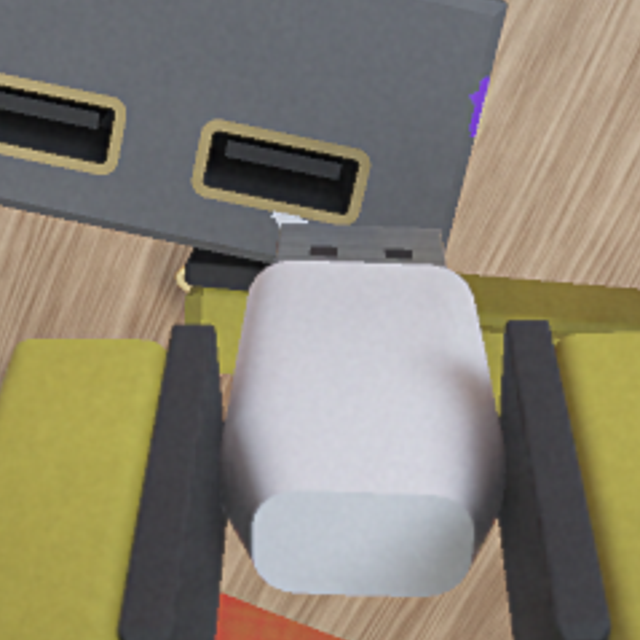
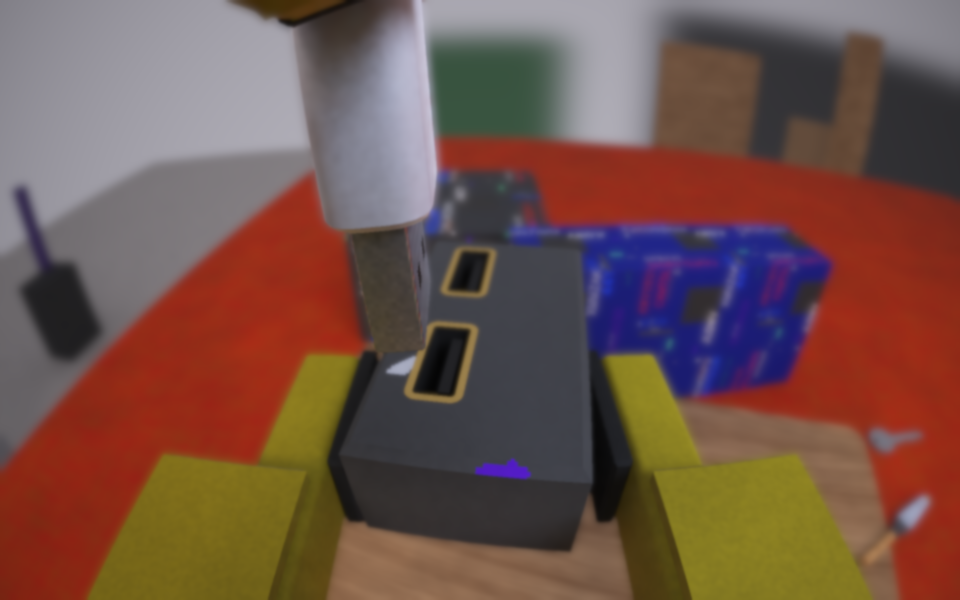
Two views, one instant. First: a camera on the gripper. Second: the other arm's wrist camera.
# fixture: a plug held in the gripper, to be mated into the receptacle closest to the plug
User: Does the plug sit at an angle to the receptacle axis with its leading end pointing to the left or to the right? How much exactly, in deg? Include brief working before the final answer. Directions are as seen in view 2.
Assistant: Leading end at [405, 314]
20 mm back along its center line: [373, 105]
If it were straight, that would be at [384, 106]
The difference has a component of 11.0 px to the left
At about 12.68 px/mm, that's 11.0 / 12.68 = 0.9 mm
Its back end leans asin(0.9 / 20) = 3° that way, so its leading end points to the right
Answer: 3 degrees right

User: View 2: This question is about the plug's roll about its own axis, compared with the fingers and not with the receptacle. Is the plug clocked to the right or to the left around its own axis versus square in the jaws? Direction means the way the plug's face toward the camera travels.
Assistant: Left

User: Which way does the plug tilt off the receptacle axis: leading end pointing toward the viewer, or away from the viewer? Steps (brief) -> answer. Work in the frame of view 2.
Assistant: Leading end at [405, 314]
20 mm back along its center line: [373, 105]
If it were straight, that would be at [384, 106]
The difference has a component of 2.3 px away from the viewer
At about 2.55 px/mm, that's 2.3 / 2.55 = 0.9 mm
Its back end leans asin(0.9 / 20) = 3° that way, so its leading end points toward the viewer
Answer: Toward

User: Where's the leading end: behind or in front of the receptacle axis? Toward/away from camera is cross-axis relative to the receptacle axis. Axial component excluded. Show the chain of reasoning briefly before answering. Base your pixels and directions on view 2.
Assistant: View 2: leading end at [405, 314], receptacle at [443, 358]
View 1: leading end at [359, 252], receptacle at [280, 173]
Let g be the gap along the axis, d the offset away from view 2's camera, and s the offset to the right in view 2
s ≈ -3.6 mm
In view 2 it looks 4.5 mm out along the axis: 0.75 g + 0.66 d + 0.03 s = 4.5
In view 1 it looks 6.1 mm across the axis (right is positive): -0.99 d - 0.12 s = 6.1
Solving: g = 11.2 mm, d = -5.7 mm
Answer: In front

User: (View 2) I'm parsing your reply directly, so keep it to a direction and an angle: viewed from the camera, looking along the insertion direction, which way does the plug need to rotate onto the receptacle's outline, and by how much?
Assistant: clockwise 11°

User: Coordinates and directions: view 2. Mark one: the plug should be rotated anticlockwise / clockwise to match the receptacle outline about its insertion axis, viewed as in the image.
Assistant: clockwise
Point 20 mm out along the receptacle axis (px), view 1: [277, 251]
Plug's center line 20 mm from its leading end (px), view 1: [360, 373]
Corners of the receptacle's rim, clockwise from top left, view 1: [213, 129], [360, 160], [347, 216], [201, 185]
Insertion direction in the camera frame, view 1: [-0.04, -0.26, 0.97]
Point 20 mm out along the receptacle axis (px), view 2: [432, 203]
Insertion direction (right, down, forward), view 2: [0.01, 0.82, 0.57]
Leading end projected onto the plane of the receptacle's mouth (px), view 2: [416, 395]
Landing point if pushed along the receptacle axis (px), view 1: [353, 209]

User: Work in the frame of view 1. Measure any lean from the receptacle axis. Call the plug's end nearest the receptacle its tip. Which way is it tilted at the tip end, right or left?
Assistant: right

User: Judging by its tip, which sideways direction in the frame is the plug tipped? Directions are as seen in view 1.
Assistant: Right
